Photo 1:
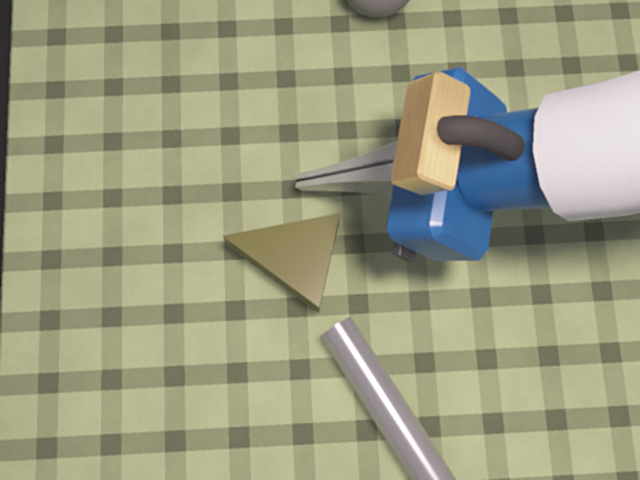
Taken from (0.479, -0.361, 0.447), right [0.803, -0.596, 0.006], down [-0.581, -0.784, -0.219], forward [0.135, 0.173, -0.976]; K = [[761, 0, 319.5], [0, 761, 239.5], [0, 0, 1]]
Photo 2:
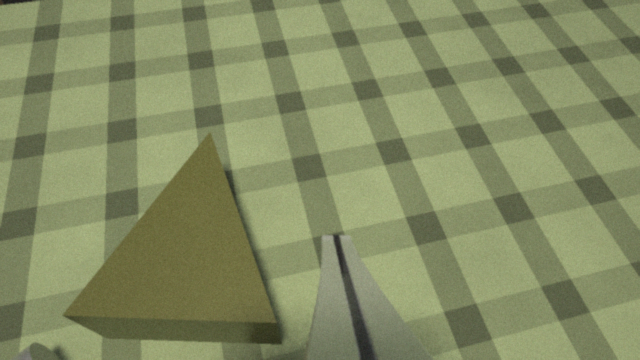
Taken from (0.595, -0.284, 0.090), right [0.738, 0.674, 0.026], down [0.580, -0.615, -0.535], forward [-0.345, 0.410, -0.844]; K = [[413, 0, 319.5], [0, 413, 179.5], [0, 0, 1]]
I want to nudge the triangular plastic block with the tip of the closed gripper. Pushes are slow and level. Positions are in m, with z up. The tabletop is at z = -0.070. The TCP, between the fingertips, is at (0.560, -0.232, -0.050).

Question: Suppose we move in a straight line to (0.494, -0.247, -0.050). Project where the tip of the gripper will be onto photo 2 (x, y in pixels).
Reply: (189, 164)

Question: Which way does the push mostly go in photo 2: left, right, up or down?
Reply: left

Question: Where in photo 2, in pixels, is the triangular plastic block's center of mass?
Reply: (196, 262)

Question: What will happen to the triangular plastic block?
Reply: It slides, and turns counterclockwise by about 25° (seen from above).
